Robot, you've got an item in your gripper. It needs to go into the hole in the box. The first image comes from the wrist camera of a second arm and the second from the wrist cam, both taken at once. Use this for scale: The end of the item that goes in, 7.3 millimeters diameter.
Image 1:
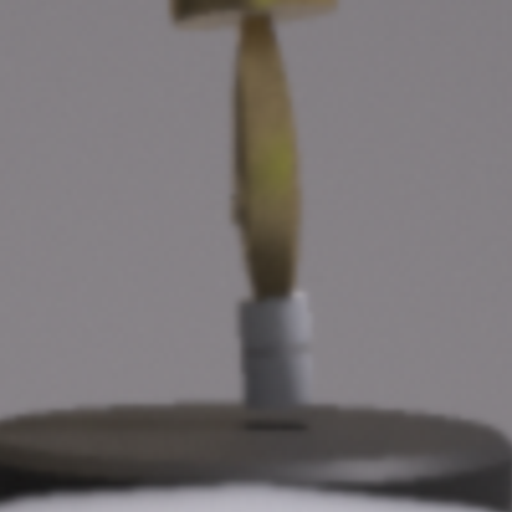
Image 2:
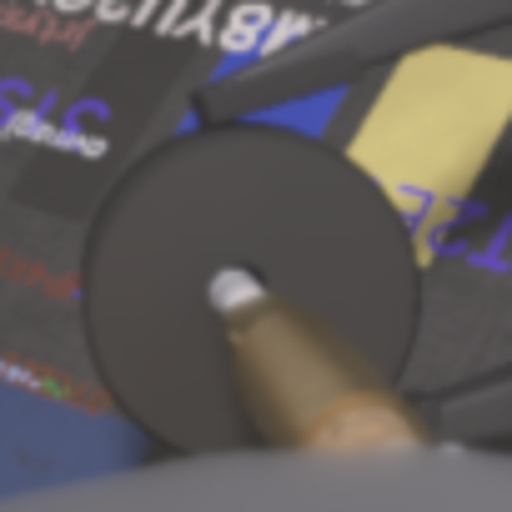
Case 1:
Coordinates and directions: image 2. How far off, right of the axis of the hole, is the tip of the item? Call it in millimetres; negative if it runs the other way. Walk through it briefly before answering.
Tip at (232, 291), hole at (242, 288)
Gap along the axis ≈ 2.2 mm
Pushed straight in, it lands at (231, 289)
Its miss has a component of 11.4 px left
Scale that way ≈ 6.1 px/mm
Offset = 11.4 / 6.1 = 1.9 mm
Answer: -1.9
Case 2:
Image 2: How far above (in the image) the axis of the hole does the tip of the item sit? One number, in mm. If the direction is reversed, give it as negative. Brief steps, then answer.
Tip at (232, 291), hole at (242, 288)
Gap along the axis ≈ 2.2 mm
Pushed straight in, it lands at (231, 289)
Its miss has a component of 0.1 px down in the image
Scale that way ≈ 6.12 px/mm
Offset = 0.1 / 6.12 = 0.0 mm
Answer: 0.0
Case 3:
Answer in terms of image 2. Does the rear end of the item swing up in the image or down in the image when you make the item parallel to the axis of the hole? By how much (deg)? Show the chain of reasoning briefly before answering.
Tip at (232, 291)
50 mm back along its center line: (313, 395)
If it were straight, that would be at (283, 371)
The difference has a component of 26.8 px down in the image
At about 7.57 px/mm, that's 26.8 / 7.57 = 3.5 mm
Its rear end leans asin(3.5 / 50) = 4° that way, so its tip points up in the image
Answer: up, 4°
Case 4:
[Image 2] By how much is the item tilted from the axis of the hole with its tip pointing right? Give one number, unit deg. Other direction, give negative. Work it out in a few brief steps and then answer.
Tip at (232, 291)
50 mm back along its center line: (313, 395)
If it were straight, that would be at (283, 371)
The difference has a component of 30.7 px right
At about 7.7 px/mm, that's 30.7 / 7.7 = 4.0 mm
Its rear end leans asin(4.0 / 50) = 5° that way, so its tip points left
Answer: -5
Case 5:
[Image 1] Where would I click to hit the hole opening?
(274, 426)
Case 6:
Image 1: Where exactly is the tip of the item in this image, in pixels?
(278, 403)
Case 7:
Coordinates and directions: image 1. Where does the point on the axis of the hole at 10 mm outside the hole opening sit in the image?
(276, 329)
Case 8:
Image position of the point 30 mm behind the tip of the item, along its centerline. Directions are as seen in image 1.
(260, 105)
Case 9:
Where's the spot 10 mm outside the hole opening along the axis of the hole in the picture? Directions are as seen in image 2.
(251, 301)
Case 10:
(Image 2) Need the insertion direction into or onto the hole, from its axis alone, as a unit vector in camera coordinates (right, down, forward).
[-0.18, -0.36, 0.91]
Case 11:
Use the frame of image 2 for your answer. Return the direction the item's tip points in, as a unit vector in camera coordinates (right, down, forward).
[-0.26, -0.42, 0.87]
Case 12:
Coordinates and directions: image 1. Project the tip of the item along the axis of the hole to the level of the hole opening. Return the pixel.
(278, 424)
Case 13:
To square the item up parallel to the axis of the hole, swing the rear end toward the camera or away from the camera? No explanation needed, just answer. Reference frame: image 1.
away
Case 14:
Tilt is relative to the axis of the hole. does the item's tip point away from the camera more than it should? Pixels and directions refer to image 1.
yes
